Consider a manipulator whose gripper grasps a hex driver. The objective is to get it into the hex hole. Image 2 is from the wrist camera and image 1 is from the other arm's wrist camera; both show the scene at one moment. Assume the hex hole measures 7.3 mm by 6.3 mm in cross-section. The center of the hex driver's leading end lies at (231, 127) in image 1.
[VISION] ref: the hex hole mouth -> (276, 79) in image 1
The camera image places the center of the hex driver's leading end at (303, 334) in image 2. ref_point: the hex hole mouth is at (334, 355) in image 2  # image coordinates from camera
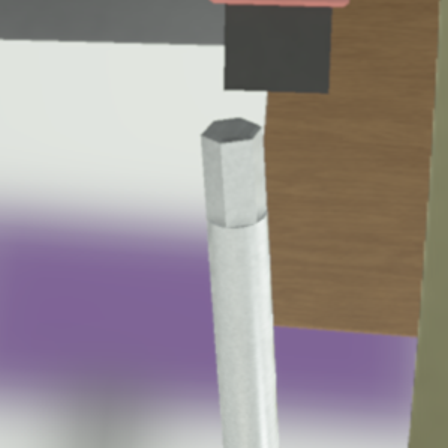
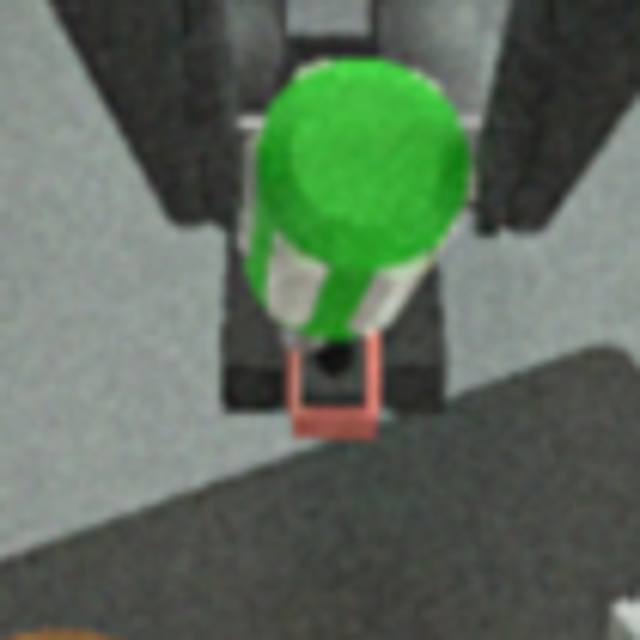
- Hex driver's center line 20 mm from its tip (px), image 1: (241, 293)
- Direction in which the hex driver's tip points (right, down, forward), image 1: [-0.04, -0.94, -0.34]
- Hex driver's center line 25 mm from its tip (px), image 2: (314, 303)
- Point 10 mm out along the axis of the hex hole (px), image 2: (334, 335)
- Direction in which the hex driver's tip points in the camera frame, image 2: [-0.07, 0.10, 0.99]
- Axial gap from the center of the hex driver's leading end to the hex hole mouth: 4.9 mm
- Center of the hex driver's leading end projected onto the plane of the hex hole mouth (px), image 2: (303, 344)
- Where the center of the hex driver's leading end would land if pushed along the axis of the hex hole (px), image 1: (232, 81)

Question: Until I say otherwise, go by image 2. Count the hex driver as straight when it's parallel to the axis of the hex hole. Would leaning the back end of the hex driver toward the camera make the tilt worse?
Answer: Yes

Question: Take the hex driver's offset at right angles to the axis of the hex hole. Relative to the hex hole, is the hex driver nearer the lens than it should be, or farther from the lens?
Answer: Farther

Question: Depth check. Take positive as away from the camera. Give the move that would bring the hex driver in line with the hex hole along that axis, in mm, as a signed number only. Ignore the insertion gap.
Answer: -1.8

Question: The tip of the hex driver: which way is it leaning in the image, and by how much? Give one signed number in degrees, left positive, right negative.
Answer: 4°

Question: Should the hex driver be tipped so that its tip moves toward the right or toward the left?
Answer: Its tip should move toward the right.

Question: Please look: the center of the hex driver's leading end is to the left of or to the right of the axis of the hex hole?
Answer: Left

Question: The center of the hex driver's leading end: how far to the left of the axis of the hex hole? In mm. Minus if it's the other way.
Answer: 4.5

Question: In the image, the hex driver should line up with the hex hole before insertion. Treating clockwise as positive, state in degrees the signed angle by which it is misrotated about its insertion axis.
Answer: -17°

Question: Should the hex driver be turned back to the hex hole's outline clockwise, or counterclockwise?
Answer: clockwise

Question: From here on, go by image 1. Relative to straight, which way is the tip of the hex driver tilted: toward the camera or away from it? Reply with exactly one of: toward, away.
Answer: toward

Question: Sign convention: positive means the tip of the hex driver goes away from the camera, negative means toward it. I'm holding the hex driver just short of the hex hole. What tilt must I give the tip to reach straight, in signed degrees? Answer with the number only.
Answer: 8
